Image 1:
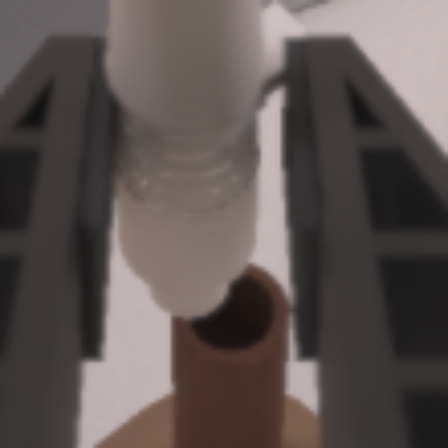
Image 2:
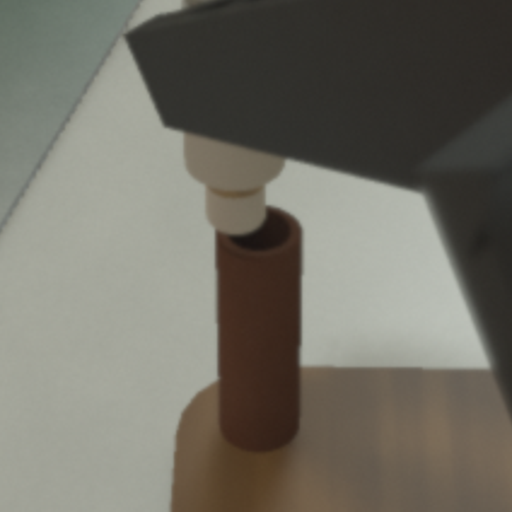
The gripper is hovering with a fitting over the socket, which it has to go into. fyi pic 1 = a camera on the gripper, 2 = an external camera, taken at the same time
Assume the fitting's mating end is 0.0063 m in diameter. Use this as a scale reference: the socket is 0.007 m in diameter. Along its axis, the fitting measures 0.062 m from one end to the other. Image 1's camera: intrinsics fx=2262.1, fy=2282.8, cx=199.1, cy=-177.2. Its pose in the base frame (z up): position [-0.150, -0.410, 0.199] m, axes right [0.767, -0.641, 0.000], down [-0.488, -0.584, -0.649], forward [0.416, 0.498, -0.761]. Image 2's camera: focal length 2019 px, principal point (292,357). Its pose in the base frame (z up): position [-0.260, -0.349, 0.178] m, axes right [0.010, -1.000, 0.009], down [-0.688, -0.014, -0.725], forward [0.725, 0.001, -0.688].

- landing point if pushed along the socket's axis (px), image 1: (188,307)
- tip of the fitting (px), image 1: (187,282)
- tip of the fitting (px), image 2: (235,215)
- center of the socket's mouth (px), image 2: (258,230)
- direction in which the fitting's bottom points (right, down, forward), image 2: [-0.01, 0.73, 0.69]
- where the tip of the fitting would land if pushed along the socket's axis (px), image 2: (236,244)
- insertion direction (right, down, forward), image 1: [0.00, 0.65, 0.76]
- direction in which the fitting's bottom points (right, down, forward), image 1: [0.00, 0.65, 0.76]
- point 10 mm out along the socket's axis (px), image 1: (232,246)
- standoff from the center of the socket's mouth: 3.9 mm
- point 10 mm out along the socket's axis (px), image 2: (258,156)
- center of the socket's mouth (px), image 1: (230,310)
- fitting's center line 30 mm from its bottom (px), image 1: (186,62)
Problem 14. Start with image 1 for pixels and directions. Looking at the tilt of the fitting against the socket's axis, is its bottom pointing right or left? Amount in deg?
0°
